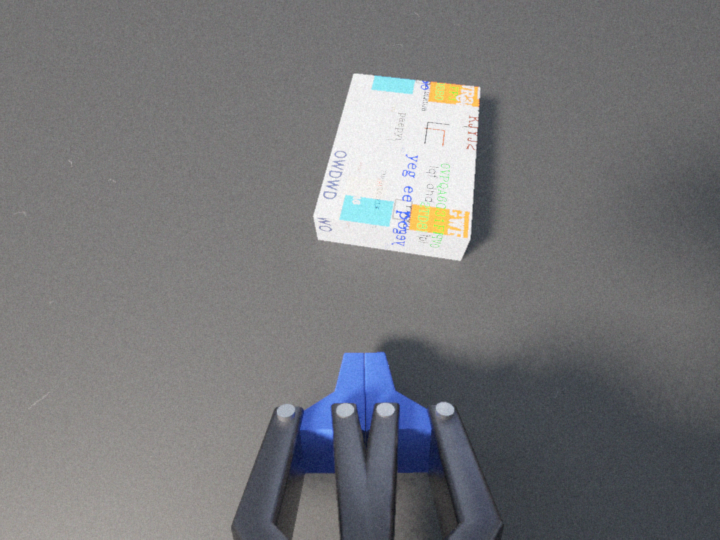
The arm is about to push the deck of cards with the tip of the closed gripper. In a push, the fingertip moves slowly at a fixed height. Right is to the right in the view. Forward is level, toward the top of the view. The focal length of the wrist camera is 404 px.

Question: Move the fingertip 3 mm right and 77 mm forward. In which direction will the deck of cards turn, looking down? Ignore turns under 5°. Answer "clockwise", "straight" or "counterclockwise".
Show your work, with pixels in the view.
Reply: The push goes from (364, 372) to (370, 187).
In the view, it goes mostly up.
The center of mass is at (403, 159).
The push's line passes left of the center of mass.
Pushing up, left of the center of mass, turns it clockwise.
Answer: clockwise

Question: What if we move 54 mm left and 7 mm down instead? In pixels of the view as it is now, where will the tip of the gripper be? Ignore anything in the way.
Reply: (208, 377)

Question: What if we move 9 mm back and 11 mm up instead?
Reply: (364, 393)
